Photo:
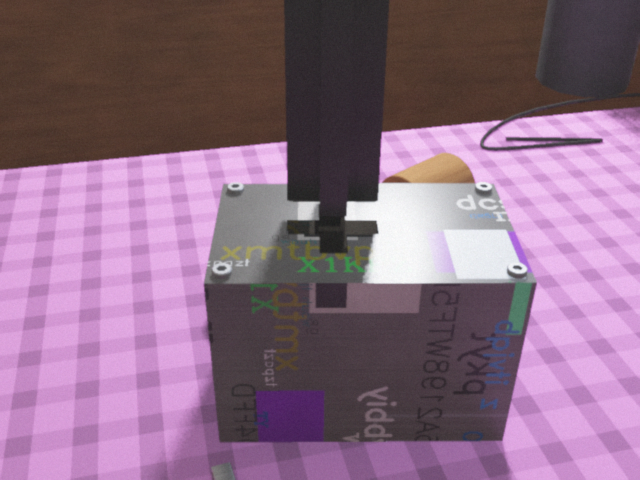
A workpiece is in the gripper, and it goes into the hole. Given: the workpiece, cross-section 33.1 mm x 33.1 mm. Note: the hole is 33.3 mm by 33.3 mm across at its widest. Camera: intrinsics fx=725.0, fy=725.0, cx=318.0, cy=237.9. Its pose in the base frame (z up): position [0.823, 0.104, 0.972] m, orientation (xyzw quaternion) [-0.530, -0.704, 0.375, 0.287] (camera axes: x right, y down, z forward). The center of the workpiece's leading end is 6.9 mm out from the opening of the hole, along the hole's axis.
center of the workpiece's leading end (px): (332, 197)
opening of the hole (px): (332, 227)
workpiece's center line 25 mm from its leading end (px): (333, 134)
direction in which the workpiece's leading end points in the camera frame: [-0.01, 0.86, 0.51]
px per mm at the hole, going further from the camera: 1.5
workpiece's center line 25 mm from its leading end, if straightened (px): (333, 135)
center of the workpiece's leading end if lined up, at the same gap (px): (332, 210)
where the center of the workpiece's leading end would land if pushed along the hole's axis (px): (332, 213)
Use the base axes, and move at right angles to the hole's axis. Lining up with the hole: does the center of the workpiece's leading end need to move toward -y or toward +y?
+y
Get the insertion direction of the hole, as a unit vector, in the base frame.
[0.00, 0.00, -1.00]
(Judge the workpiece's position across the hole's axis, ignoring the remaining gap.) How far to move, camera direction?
9.4 mm toward the camera.
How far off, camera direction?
9.4 mm too far from the camera.
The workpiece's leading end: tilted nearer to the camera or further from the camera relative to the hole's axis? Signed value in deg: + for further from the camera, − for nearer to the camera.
-3
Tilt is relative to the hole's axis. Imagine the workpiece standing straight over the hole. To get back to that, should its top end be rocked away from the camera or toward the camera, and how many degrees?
Toward the camera, 3 degrees.
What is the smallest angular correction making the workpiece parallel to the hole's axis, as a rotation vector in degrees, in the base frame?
[-1, 3, 0]
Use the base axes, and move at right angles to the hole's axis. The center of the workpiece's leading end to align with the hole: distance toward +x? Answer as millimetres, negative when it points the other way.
9.1
